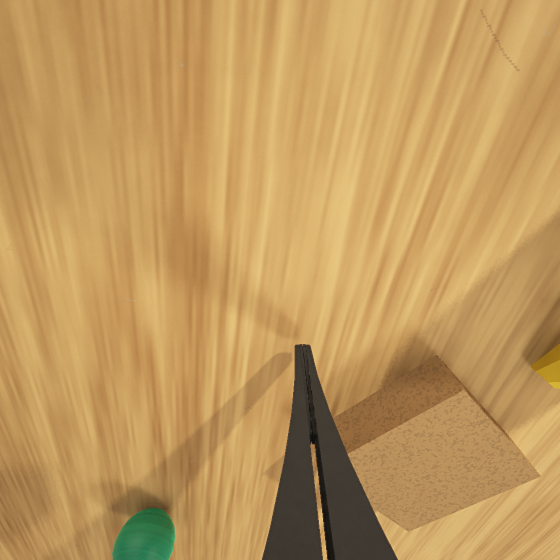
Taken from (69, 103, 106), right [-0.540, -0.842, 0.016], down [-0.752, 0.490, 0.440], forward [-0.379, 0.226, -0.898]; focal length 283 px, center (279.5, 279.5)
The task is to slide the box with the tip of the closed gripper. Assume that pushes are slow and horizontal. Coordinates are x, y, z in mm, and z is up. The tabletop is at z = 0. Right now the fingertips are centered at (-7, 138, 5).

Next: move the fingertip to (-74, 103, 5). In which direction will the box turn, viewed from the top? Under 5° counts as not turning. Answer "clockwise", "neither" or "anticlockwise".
clockwise
